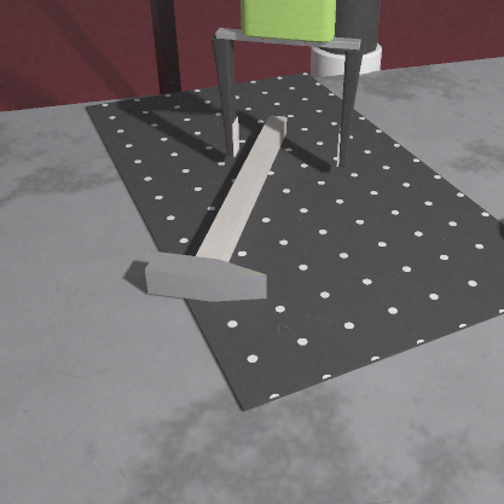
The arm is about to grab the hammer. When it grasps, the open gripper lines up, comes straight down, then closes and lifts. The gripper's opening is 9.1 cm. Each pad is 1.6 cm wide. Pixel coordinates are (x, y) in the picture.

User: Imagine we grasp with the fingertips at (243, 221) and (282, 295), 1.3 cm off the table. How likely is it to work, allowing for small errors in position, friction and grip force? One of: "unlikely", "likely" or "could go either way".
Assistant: could go either way
